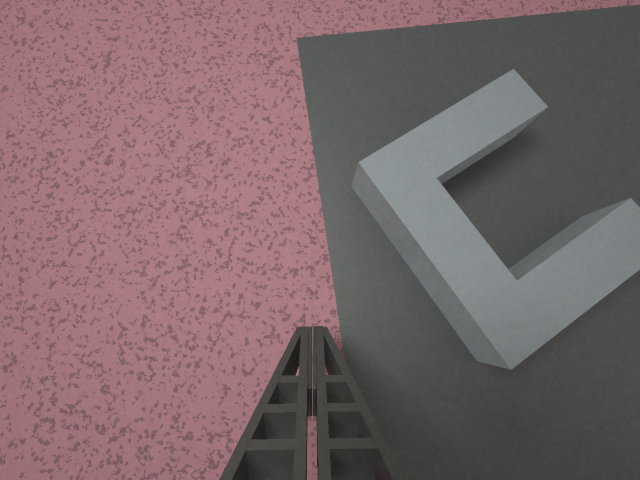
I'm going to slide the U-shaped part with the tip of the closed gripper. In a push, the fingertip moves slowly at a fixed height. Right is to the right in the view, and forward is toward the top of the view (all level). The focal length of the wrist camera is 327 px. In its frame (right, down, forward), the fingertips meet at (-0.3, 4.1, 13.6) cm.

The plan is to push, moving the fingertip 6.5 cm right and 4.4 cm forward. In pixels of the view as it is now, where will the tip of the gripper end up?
(455, 237)

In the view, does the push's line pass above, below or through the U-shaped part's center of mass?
Through it

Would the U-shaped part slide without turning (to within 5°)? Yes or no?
Yes

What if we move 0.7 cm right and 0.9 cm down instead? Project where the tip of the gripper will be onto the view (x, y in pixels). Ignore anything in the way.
(328, 337)

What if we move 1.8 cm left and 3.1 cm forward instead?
(270, 265)

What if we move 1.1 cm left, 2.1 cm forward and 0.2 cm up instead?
(287, 288)
